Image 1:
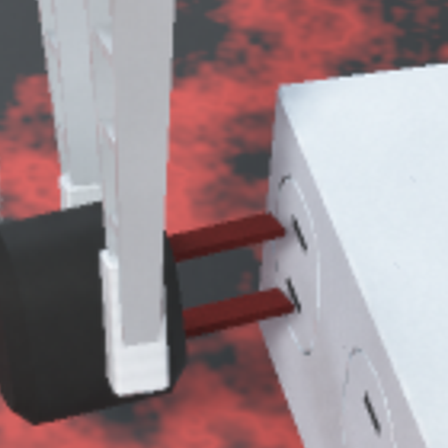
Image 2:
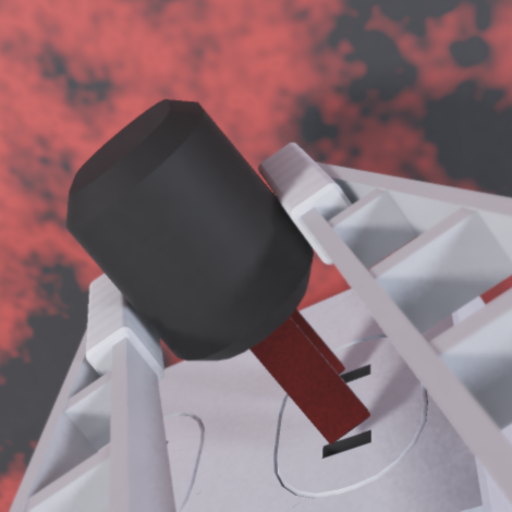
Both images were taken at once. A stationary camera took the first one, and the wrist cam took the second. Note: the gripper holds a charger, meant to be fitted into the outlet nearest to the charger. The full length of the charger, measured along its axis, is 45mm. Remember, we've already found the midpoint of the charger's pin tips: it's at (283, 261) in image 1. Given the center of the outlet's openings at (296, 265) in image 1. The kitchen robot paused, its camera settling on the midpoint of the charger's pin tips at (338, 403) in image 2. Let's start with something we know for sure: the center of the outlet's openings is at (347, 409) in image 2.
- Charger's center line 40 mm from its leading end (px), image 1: (28, 322)
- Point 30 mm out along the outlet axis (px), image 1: (102, 292)
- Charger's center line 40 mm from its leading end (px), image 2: (145, 174)
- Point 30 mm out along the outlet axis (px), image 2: (219, 237)
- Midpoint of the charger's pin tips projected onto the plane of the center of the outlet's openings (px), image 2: (347, 415)
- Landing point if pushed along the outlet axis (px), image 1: (297, 259)
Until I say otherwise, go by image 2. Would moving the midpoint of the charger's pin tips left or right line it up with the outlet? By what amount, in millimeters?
Right, 1 mm
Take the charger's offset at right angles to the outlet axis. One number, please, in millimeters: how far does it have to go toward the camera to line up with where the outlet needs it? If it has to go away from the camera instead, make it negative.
-1 mm
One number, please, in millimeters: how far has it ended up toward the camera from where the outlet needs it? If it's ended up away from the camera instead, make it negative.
+1 mm
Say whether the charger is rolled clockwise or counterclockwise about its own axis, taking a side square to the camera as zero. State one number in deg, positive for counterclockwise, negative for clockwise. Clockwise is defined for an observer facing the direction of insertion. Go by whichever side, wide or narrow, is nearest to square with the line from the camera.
-8
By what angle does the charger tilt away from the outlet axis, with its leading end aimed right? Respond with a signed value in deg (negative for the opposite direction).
3
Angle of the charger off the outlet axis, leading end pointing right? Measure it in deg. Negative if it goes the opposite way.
3
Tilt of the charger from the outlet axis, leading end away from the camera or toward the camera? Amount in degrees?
Toward, 4 degrees
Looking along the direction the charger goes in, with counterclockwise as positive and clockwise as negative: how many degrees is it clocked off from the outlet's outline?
20°
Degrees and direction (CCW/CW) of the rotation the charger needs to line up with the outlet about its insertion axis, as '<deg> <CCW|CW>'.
20 CW
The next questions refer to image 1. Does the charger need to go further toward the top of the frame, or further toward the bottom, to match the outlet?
Further toward the bottom
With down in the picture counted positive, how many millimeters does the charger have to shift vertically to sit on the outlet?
1 mm
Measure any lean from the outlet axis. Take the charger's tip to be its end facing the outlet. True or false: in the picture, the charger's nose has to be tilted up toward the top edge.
False
